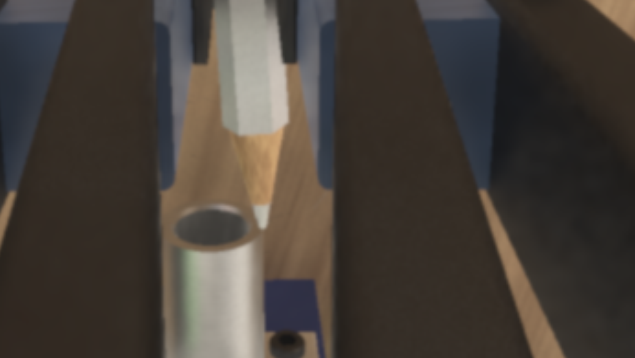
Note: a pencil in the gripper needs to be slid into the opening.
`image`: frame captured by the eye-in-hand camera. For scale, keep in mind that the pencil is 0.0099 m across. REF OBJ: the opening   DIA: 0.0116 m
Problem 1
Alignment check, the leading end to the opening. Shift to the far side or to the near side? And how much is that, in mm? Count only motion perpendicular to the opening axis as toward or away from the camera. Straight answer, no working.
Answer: 3.0 mm to the far side

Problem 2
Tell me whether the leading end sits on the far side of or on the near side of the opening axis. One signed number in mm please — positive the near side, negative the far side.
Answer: 3.0
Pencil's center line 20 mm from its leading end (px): [254, 101]
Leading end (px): [262, 226]

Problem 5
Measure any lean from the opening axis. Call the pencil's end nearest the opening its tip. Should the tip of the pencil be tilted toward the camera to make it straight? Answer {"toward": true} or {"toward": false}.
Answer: {"toward": false}
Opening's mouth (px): [211, 224]

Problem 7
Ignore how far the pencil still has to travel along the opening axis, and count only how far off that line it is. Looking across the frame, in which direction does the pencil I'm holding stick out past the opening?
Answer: To the right.

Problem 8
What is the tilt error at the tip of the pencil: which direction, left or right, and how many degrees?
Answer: Right, 3°

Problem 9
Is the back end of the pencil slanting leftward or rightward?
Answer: It slants leftward.
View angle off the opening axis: 61 degrees
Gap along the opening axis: 1.1 mm
